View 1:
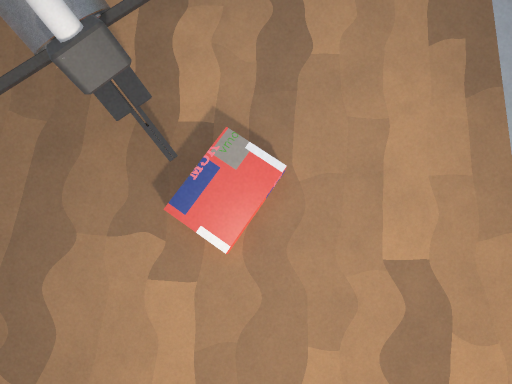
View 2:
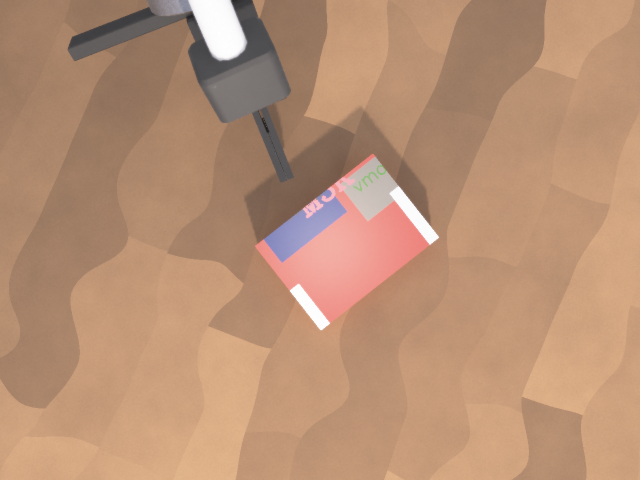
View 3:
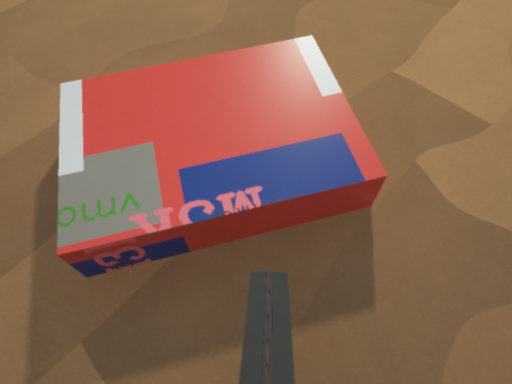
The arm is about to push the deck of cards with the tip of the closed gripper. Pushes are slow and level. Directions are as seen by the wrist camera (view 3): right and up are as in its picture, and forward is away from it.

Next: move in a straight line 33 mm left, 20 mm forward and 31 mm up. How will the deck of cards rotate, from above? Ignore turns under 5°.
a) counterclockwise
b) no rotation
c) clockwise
c

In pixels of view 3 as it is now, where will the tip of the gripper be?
[145, 170]

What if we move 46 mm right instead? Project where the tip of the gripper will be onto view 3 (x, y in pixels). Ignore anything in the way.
[474, 305]

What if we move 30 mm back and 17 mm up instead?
[275, 253]
